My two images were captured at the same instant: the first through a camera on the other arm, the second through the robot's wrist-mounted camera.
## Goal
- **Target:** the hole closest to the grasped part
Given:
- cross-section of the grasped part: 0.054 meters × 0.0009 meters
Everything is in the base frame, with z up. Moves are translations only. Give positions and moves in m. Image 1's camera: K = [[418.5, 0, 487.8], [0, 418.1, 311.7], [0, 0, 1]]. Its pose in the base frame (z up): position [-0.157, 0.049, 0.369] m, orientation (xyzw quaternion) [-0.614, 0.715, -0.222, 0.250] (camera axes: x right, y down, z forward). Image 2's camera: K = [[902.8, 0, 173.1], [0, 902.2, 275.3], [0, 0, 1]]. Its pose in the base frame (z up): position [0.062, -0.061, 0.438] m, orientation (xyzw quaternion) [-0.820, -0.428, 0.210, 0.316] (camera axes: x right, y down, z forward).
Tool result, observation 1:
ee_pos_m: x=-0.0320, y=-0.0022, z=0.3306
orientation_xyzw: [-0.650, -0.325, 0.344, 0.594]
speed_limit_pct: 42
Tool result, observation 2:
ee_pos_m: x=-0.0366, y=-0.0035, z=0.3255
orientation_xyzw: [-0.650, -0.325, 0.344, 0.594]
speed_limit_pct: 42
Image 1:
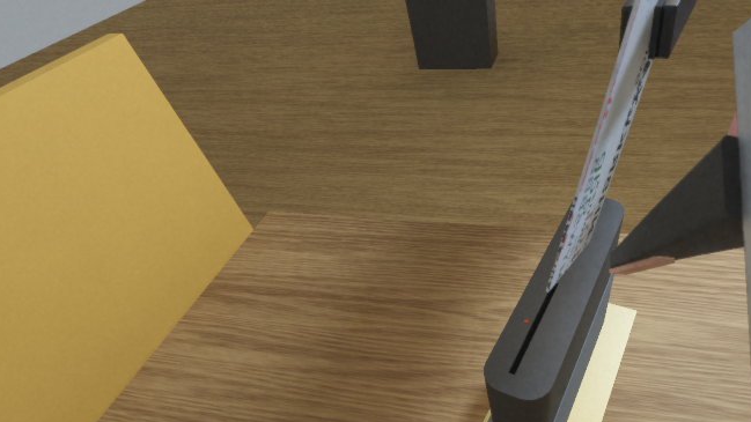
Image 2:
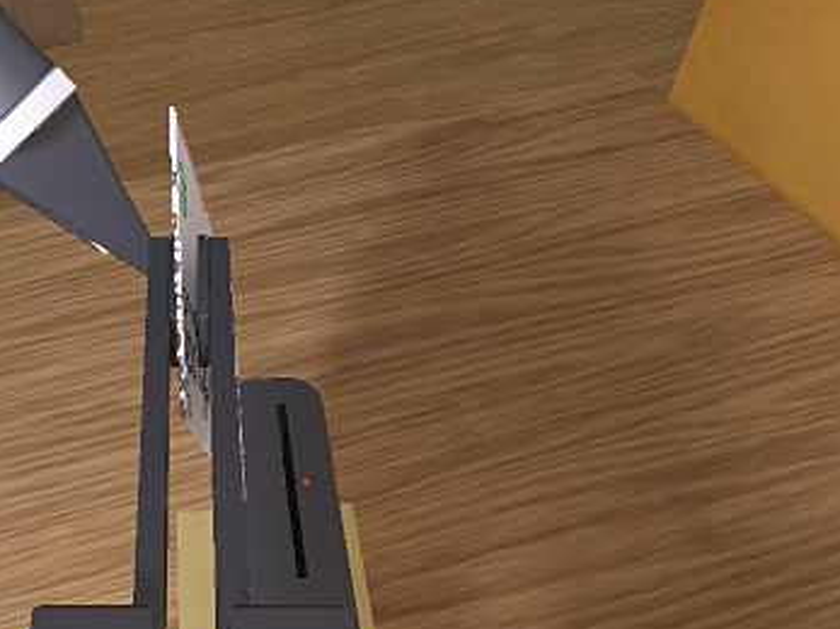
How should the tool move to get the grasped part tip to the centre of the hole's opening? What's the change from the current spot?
x=0.0077, y=0.0115, z=-0.0444
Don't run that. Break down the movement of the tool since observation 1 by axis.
x=-0.0046, y=-0.0013, z=-0.0051
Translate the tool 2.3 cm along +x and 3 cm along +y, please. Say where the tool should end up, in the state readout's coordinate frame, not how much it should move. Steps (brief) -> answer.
Now at x=-0.0366, y=-0.0035, z=0.3255
Move by x=0.0230, y=0.0300, z=0.0000
x: -0.0366 + 0.0230 = -0.0136
y: -0.0035 + 0.0300 = 0.0265
z: 0.3255 + 0.0000 = 0.3255
Final answer: x=-0.0136, y=0.0265, z=0.3255
